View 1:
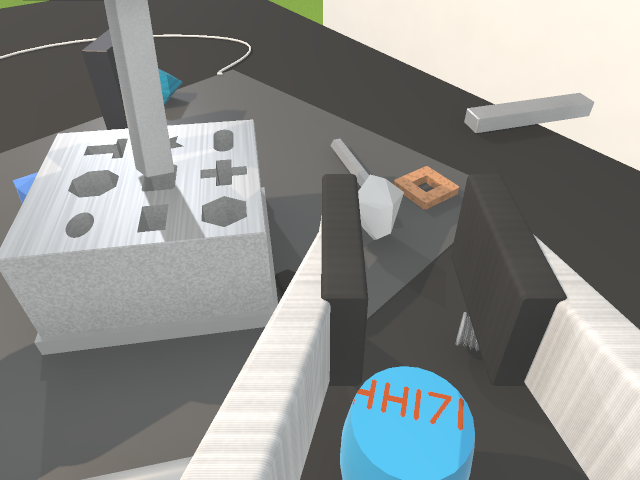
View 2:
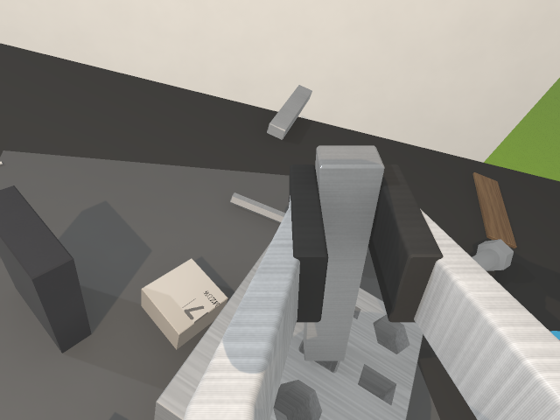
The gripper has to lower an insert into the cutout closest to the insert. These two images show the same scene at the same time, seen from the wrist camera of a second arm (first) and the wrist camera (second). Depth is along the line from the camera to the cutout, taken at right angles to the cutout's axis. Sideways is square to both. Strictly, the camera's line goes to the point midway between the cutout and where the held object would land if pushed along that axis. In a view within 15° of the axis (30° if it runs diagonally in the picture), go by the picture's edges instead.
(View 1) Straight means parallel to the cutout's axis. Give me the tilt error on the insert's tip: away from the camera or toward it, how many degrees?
Toward the camera, 17°
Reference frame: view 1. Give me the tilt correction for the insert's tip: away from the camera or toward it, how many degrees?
Away from the camera, 17°
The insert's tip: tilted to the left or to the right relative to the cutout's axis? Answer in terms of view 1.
Left
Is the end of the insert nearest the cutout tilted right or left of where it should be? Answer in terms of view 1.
left
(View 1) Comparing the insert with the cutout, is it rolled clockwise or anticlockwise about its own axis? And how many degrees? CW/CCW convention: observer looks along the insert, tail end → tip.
Anticlockwise, 26 deg
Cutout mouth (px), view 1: (159, 177)
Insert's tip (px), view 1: (155, 172)
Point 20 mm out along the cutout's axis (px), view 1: (149, 139)
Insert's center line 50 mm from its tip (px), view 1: (135, 56)
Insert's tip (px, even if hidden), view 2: (323, 349)
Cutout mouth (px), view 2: (321, 349)
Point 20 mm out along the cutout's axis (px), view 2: (337, 332)
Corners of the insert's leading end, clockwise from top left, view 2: (304, 338), (339, 338), (342, 360), (306, 360)
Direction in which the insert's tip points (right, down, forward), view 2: [0.00, 0.78, 0.62]
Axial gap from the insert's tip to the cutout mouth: 3.2 mm
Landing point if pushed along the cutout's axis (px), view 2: (320, 351)
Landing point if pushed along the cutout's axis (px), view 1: (156, 177)
